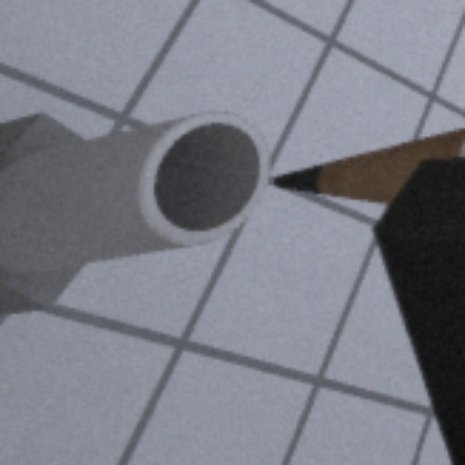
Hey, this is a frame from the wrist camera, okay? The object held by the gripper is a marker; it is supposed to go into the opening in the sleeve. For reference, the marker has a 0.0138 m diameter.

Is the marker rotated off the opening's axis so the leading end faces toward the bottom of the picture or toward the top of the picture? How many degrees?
7° up
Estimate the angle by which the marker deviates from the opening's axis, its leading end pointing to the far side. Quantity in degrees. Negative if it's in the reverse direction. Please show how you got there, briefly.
Leading end at x=277, y=181
10 mm back along its center line: x=348, y=177
If it were straight, that would be at x=328, y=171
The difference has a component of 24.3 px to the far side
At about 7.19 px/mm, that's 24.3 / 7.19 = 3.4 mm
Its rear end leans asin(3.4 / 10) = 20° that way, so its leading end points to the near side
Answer: -20
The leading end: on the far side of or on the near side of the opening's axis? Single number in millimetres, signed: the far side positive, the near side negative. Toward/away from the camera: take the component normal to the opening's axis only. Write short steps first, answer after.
Leading end at x=277, y=181, opening at x=209, y=175
Gap along the axis ≈ 20.9 mm
Pushed straight in, it lands at x=178, y=200
Its miss has a component of 31.6 px to the near side
Scale that way ≈ 7.52 px/mm
Offset = 31.6 / 7.52 = 4.2 mm
Answer: -4.2
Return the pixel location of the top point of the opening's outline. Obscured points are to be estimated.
x=210, y=123
